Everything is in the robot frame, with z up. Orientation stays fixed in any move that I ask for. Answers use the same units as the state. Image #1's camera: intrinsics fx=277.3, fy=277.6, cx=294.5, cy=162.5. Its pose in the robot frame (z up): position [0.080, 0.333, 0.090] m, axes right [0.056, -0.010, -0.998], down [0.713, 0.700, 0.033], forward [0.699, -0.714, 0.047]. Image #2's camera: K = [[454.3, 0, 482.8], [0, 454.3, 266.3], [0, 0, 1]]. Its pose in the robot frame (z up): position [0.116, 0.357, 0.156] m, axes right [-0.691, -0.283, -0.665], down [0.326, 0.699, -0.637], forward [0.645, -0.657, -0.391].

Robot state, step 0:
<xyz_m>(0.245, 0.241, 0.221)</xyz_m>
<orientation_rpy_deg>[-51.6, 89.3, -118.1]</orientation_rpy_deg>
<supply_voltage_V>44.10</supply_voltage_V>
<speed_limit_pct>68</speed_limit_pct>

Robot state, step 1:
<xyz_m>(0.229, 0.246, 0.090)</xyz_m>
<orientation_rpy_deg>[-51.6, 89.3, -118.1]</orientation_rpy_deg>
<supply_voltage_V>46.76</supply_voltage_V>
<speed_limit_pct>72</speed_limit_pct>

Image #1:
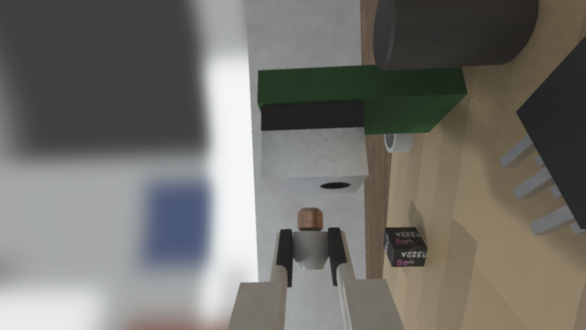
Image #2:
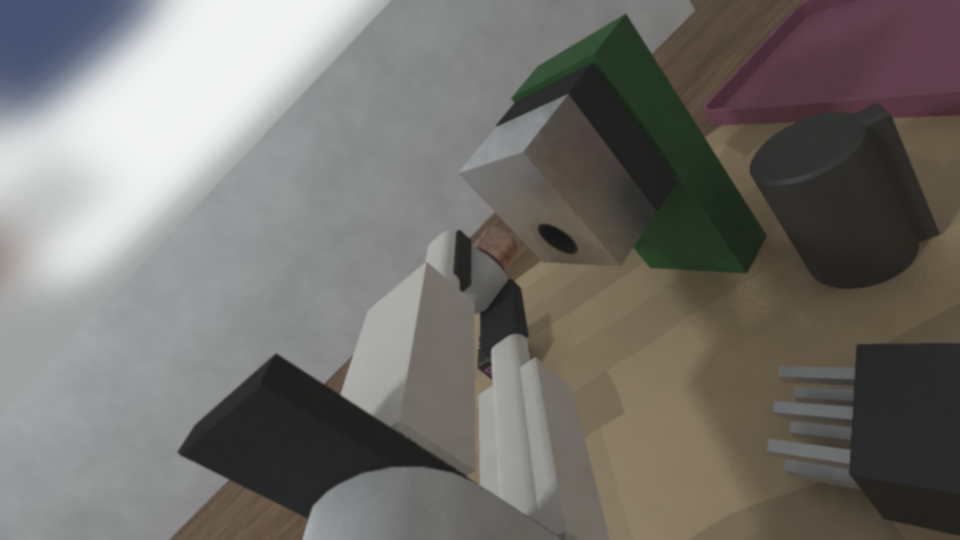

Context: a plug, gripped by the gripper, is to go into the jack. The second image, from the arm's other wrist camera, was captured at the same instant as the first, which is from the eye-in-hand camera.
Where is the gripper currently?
(0.229, 0.246, 0.090)

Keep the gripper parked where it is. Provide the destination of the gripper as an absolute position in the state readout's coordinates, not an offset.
(0.229, 0.246, 0.090)

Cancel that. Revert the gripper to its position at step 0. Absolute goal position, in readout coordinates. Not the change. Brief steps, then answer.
Now at (0.229, 0.246, 0.090)
Move by (0.016, -0.005, 0.131)
x: 0.229 + 0.016 = 0.245
y: 0.246 - 0.005 = 0.241
z: 0.090 + 0.131 = 0.221
Answer: (0.245, 0.241, 0.221)
